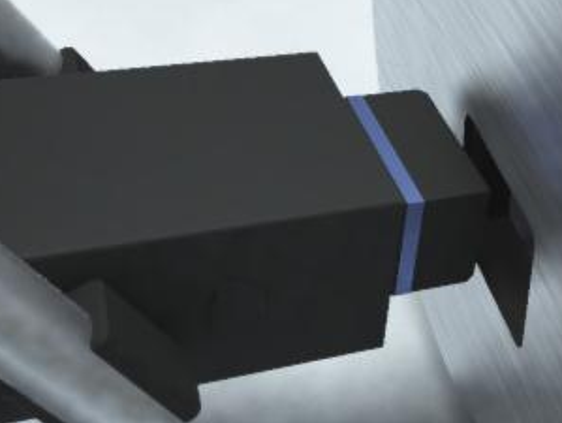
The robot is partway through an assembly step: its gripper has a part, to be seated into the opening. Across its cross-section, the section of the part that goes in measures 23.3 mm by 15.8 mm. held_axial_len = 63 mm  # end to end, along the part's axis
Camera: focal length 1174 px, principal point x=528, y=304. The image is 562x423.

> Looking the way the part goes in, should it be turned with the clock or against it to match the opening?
Against it

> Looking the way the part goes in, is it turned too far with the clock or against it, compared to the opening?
With it

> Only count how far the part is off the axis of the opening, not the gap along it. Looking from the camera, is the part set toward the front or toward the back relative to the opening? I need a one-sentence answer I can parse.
It is set toward the back.

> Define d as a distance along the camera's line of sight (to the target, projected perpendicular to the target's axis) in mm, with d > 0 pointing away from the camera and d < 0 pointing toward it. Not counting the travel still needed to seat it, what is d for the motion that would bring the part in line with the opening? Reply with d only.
-11.1

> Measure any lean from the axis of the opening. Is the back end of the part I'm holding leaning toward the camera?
Yes.

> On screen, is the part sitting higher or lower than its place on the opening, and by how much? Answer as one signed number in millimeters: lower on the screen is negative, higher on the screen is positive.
+6.9 mm
